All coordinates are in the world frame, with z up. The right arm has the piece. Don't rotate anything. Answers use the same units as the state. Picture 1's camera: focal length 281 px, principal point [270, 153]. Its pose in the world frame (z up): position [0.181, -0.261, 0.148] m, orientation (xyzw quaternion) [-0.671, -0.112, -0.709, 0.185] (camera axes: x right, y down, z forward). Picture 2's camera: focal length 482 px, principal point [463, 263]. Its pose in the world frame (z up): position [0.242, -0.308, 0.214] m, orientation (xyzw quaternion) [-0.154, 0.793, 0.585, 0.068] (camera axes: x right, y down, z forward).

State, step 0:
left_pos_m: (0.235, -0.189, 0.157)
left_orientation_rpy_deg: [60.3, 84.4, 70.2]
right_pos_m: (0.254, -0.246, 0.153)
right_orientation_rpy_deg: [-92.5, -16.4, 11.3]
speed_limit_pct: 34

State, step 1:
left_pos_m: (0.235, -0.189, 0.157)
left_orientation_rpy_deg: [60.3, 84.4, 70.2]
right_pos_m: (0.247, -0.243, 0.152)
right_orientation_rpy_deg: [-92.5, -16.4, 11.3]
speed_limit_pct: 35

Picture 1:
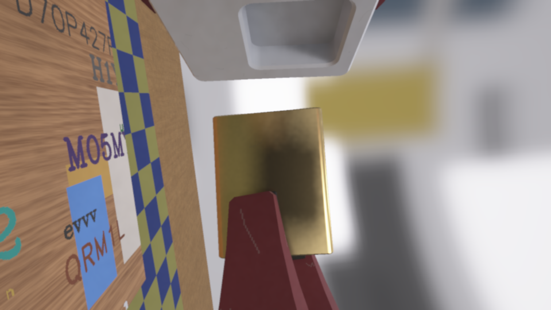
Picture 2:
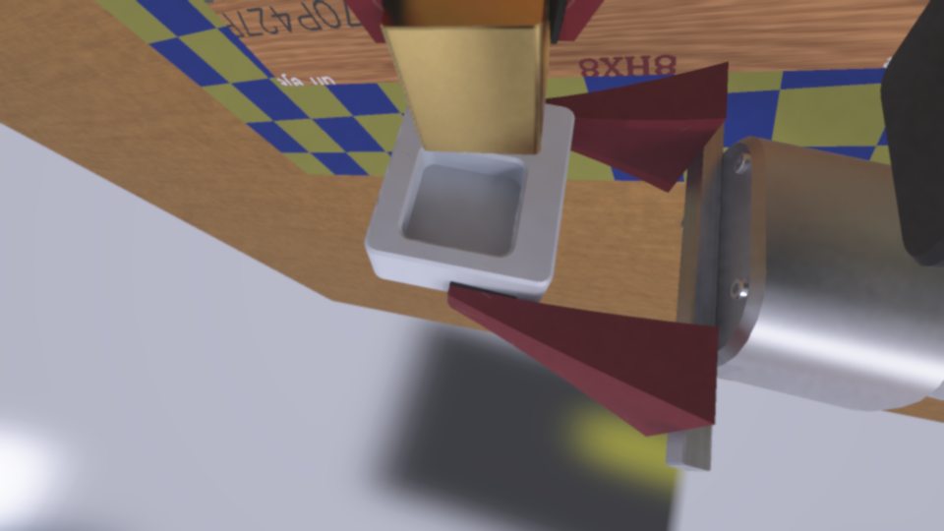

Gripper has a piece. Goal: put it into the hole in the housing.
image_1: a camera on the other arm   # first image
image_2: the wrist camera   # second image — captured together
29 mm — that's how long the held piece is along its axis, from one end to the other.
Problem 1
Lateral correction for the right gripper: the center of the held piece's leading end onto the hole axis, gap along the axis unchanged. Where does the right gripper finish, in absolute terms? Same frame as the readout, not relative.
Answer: (0.249, -0.243, 0.159)
